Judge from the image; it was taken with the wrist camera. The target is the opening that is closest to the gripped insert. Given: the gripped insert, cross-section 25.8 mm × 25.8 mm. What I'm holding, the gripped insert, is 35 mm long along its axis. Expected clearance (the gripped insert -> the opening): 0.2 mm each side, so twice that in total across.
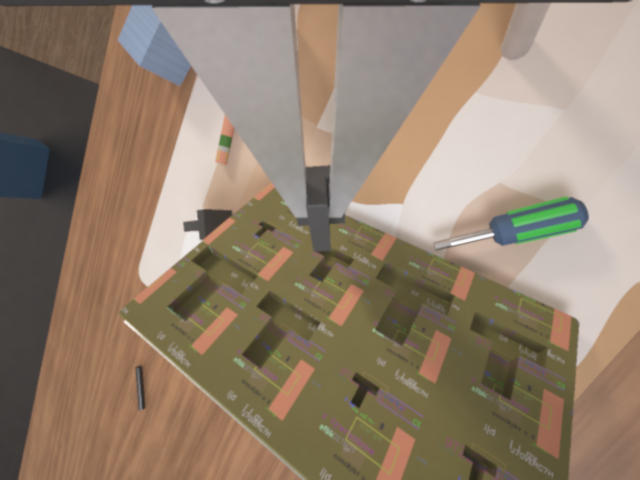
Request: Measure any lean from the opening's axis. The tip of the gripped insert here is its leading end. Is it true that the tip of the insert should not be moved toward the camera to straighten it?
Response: No
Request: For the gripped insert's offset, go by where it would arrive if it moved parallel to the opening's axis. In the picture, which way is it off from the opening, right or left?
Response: left
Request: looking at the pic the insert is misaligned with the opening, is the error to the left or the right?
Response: to the left
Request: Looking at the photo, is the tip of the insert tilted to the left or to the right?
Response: To the right.
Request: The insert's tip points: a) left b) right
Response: b
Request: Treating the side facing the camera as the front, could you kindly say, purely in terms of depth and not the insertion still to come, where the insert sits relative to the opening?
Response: In front of it
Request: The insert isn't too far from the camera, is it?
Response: No, it isn't.
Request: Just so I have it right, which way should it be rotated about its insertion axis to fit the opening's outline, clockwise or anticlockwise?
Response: Clockwise
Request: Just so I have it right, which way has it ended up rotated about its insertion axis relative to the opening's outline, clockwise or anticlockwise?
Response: Anticlockwise
